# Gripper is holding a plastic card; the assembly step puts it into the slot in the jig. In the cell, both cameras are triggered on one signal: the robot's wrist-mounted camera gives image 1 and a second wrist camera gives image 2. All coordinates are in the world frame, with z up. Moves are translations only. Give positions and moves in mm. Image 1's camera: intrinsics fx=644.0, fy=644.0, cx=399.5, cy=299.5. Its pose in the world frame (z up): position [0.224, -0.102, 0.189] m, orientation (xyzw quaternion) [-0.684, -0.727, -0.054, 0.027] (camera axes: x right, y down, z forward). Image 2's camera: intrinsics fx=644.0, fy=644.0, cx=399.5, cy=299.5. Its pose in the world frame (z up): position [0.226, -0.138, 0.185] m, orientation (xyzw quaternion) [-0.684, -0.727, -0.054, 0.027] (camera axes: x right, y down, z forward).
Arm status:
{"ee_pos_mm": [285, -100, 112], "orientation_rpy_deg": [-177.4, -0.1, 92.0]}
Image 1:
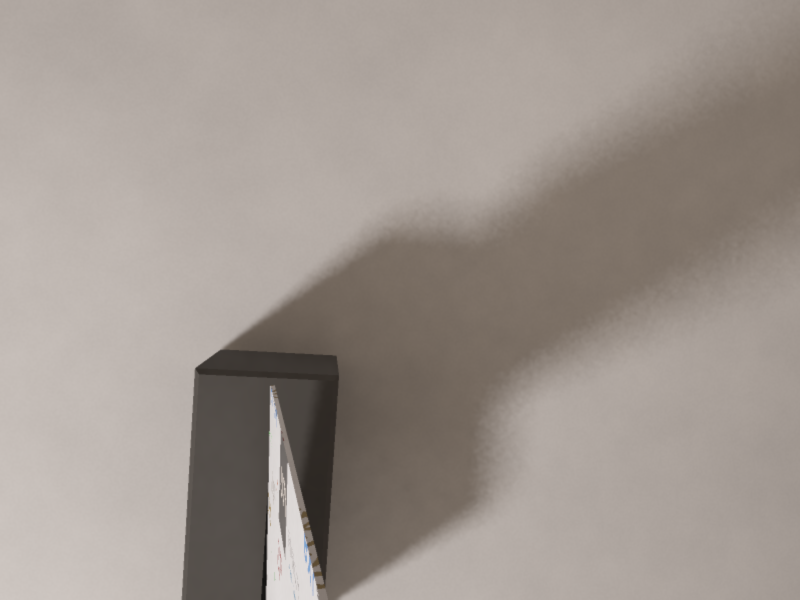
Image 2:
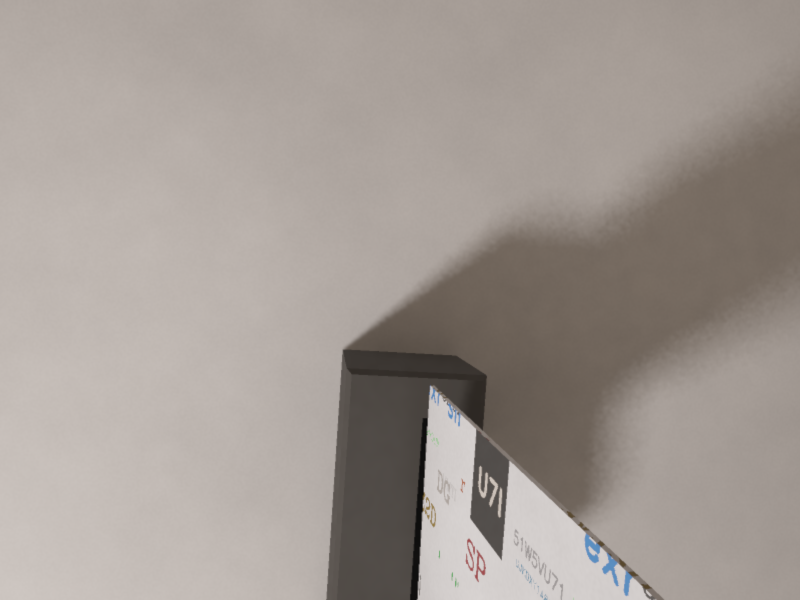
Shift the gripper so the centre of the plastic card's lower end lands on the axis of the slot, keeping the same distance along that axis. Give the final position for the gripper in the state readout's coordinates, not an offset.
[295, -100, 112]
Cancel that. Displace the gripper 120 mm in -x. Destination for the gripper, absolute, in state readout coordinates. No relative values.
[165, -100, 112]
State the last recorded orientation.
[-177.4, -0.1, 92.0]
